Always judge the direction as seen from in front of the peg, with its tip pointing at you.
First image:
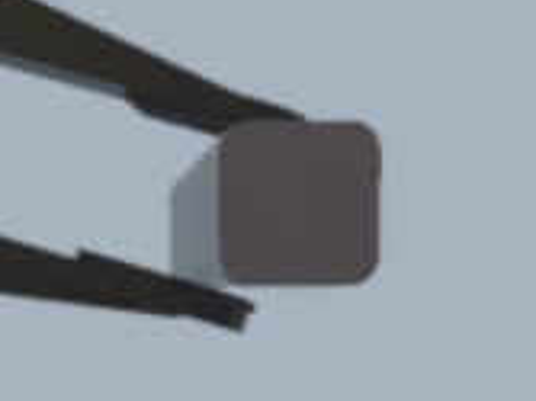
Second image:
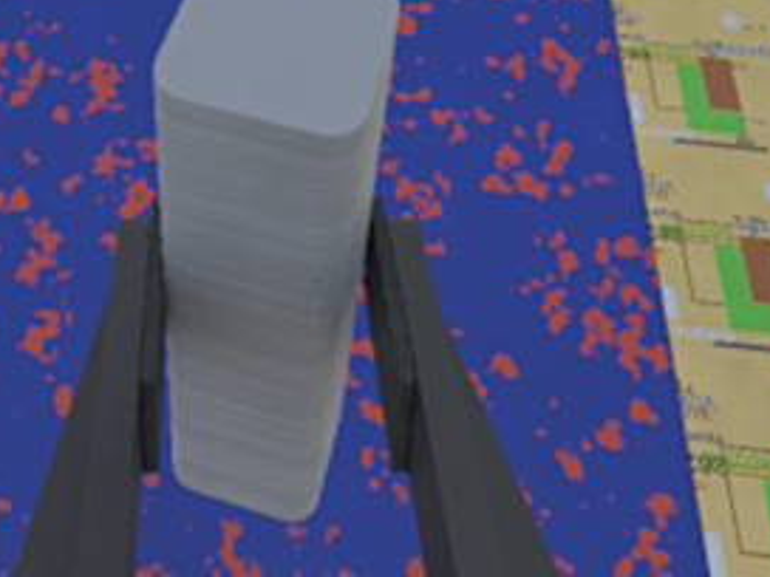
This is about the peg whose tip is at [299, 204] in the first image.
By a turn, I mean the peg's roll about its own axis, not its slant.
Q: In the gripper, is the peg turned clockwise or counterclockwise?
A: counterclockwise
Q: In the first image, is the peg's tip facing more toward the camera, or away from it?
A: toward
